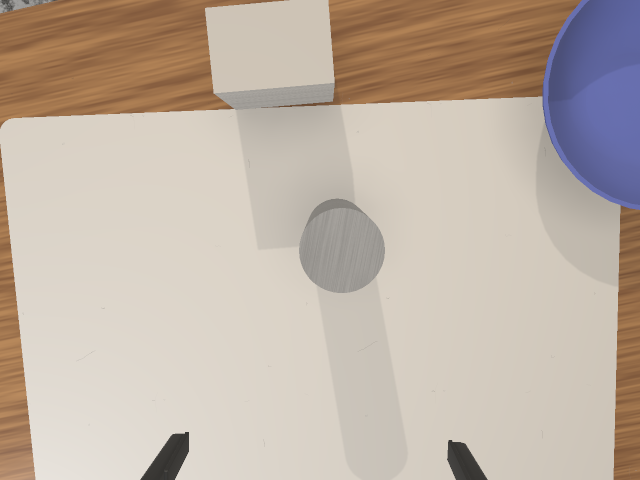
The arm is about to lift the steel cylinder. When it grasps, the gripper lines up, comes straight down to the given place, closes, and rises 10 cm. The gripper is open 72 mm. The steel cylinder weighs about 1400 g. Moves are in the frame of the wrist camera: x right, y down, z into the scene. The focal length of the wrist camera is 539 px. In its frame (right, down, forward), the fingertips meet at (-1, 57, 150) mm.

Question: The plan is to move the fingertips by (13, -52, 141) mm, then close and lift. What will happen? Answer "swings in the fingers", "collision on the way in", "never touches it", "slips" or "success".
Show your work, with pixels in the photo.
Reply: Open fingertips: (277, 247) and (410, 251)
Their height above the table: 99 mm
Way in: clear.
The fingers overlap it by 20 mm from their tips.
Width at the pads: 43 mm
Once gripped, the pads press on it head-on.
Weight: about 1400 g
Center of mass: (339, 237), 2 mm horizontally from the middle of where it's gripped
The pads can hold that.
Answer: success
